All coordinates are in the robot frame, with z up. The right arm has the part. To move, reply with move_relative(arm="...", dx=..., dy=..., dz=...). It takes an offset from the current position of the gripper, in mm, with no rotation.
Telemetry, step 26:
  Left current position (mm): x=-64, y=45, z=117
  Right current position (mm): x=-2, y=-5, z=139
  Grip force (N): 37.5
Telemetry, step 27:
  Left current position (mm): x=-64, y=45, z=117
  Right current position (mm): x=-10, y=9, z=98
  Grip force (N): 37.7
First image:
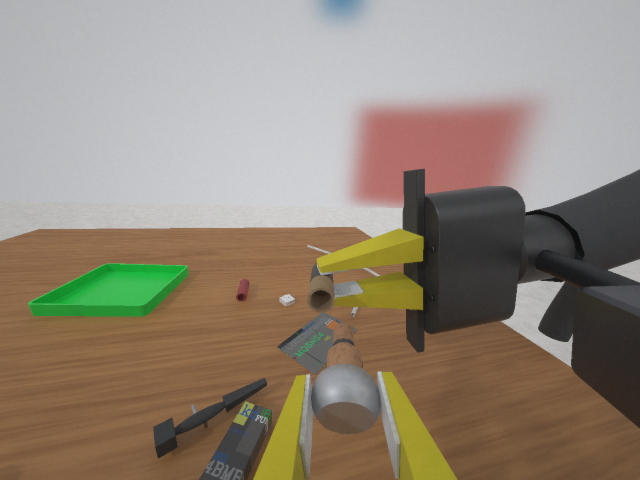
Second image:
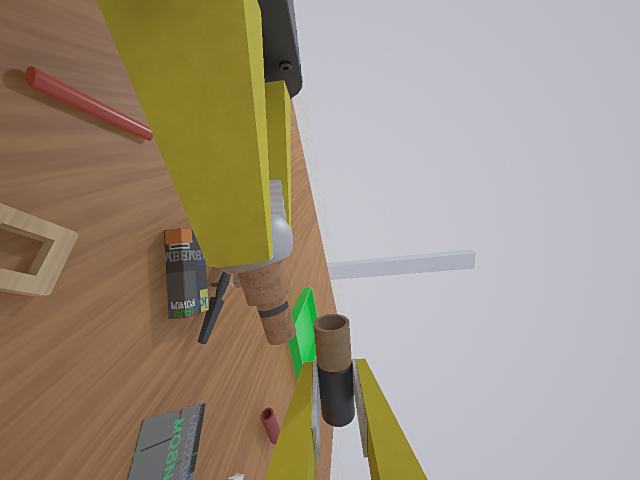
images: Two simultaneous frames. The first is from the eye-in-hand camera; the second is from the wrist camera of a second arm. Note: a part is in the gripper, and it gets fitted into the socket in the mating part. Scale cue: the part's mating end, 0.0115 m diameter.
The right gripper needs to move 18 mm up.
move_relative(arm="right", dx=0, dy=0, dz=18)

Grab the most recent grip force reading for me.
37.7 N
